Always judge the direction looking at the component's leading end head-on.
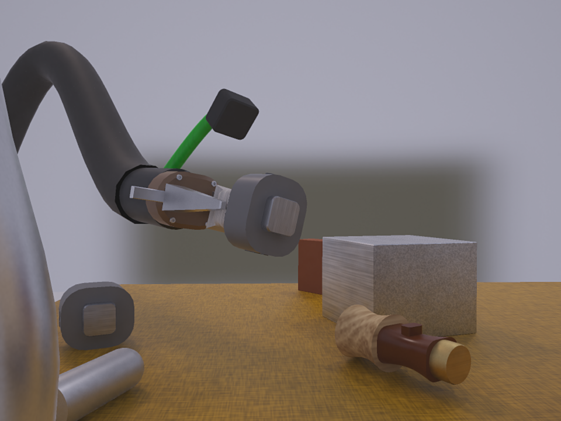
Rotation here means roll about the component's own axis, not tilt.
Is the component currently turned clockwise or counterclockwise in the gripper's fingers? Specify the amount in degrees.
Clockwise, 6 deg
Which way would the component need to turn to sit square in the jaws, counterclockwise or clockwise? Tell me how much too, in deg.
Counterclockwise, 6 deg
